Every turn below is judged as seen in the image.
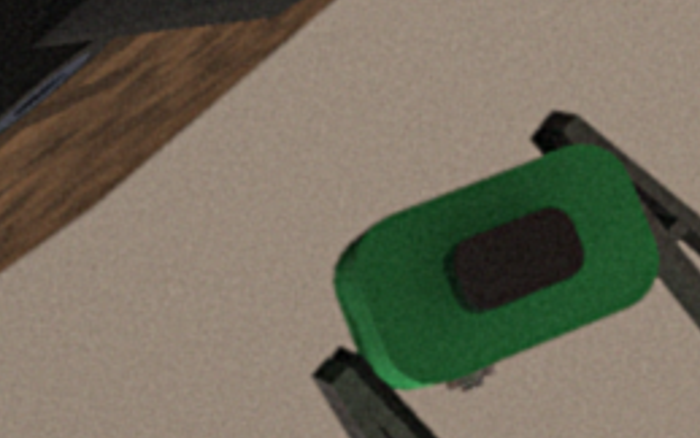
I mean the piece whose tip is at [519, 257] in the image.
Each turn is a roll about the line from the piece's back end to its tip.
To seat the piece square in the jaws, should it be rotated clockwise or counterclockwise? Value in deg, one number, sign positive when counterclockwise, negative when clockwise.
26

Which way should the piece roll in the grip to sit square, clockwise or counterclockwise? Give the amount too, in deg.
Counterclockwise, 26 deg
